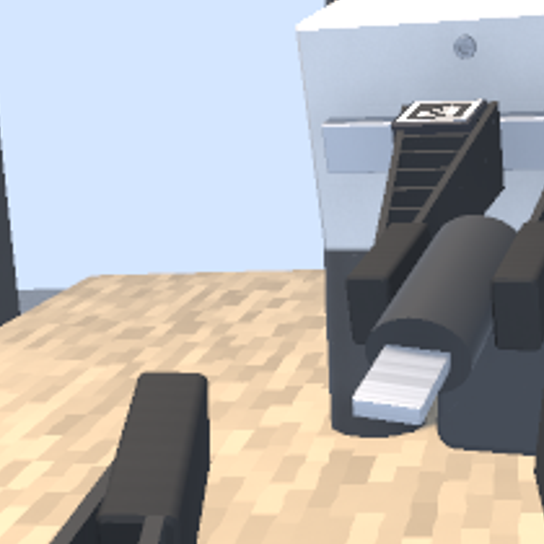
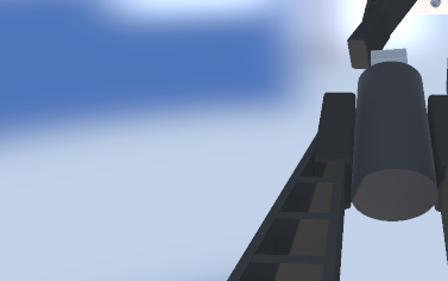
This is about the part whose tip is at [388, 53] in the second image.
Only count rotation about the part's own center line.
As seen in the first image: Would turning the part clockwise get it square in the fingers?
no

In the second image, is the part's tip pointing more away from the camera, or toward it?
away
